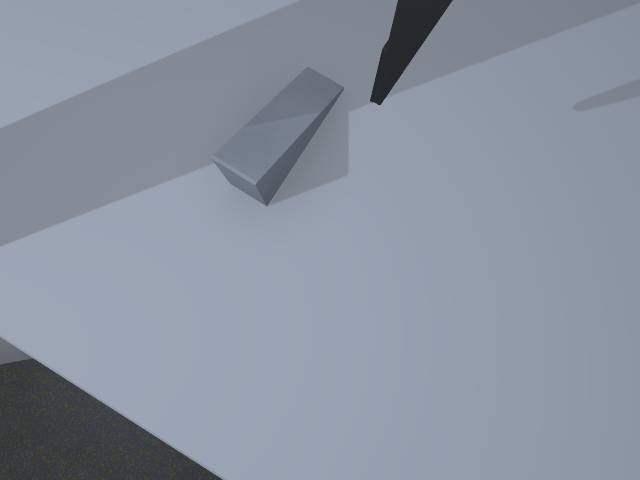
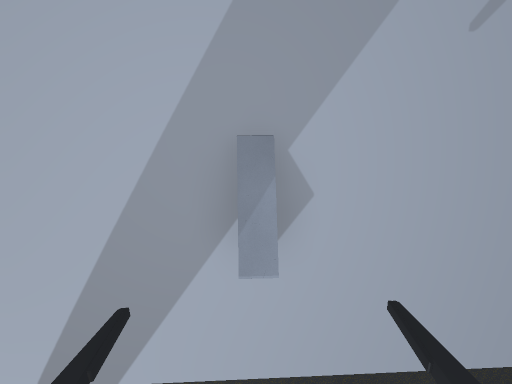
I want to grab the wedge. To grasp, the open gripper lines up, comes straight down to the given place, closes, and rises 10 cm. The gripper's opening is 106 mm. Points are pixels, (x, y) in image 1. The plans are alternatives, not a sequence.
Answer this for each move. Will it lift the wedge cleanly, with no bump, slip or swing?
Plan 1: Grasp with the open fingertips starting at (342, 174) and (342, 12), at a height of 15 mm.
No.
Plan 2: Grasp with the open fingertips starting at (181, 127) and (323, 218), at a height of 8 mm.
Yes.
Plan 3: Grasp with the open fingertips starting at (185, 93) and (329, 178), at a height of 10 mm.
Yes.
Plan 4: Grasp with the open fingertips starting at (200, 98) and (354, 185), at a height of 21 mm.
Yes.
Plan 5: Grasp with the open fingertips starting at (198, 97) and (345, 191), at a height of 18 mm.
Yes.
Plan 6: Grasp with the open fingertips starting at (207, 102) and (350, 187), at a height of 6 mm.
Yes.
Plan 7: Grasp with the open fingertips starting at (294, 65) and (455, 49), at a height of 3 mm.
No.
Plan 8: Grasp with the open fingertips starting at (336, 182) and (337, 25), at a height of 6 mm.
No.
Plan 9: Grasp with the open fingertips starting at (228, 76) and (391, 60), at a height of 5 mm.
No.
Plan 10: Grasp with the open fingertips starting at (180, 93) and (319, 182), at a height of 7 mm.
Yes.
